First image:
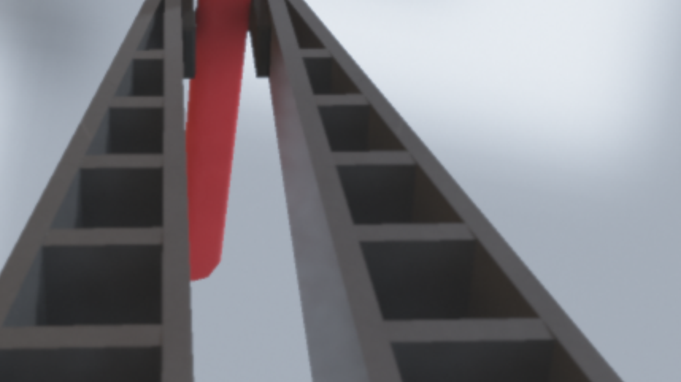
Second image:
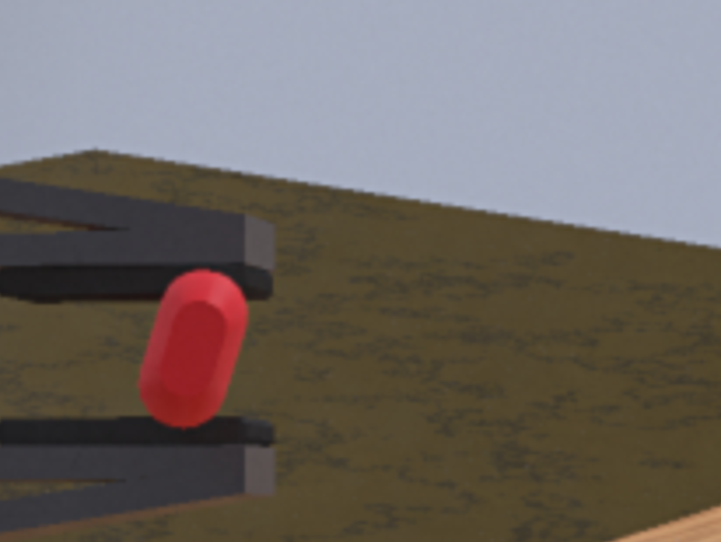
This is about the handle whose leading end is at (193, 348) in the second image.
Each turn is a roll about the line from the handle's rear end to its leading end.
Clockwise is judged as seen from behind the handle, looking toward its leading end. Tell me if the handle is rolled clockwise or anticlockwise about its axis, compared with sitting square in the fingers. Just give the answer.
Anticlockwise
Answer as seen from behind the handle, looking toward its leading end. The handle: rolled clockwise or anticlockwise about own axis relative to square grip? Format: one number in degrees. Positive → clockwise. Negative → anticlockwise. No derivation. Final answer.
-17
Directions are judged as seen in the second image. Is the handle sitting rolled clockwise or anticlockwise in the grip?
Clockwise
